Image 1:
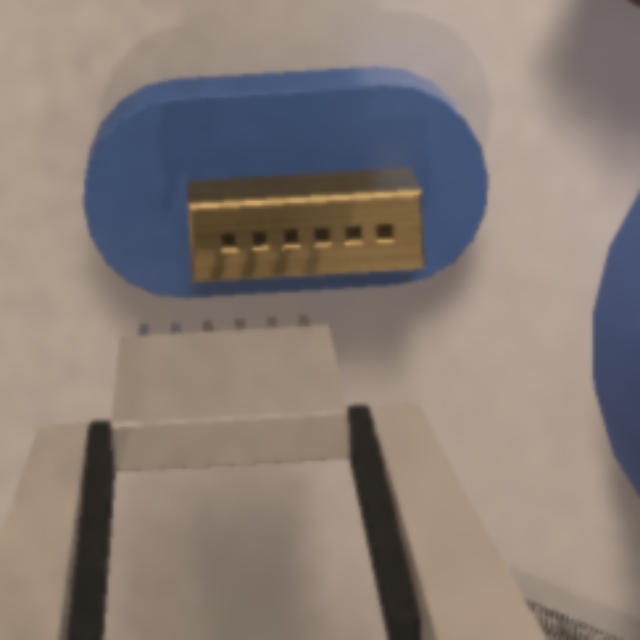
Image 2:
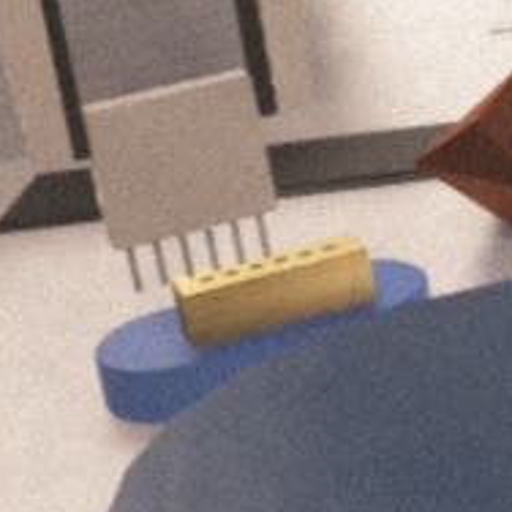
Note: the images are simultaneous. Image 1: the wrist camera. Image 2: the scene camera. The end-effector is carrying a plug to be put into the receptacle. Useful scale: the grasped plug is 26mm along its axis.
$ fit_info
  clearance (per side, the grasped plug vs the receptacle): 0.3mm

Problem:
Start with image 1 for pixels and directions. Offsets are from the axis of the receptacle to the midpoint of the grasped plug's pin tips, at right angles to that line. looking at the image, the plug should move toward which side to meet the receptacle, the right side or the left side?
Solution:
the right side

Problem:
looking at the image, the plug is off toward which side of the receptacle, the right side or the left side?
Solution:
the left side

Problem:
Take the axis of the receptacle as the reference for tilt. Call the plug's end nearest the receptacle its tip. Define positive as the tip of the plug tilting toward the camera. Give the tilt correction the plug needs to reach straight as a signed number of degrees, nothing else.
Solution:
2

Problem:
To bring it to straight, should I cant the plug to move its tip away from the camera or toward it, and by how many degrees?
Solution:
Tip toward the camera, 2°

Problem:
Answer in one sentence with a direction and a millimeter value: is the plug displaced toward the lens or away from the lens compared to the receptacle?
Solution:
It is displaced 6.7 mm away from the lens.

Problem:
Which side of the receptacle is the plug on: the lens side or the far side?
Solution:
the far side

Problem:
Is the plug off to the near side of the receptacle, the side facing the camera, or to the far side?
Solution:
far
